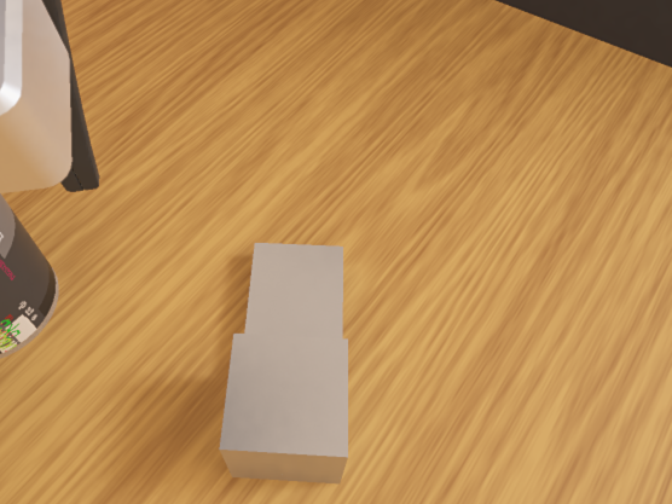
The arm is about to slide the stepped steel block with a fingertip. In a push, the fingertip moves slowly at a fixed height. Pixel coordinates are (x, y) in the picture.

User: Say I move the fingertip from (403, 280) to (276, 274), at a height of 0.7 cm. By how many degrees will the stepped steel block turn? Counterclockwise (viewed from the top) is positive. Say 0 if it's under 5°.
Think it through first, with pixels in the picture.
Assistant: In the picture, it goes mostly left.
The center of mass is at (290, 377). Projected to the push's height, it's at (290, 387).
The push's line passes above the center of mass.
Pushing left, above the center of mass, turns it counterclockwise.
Answer: 27
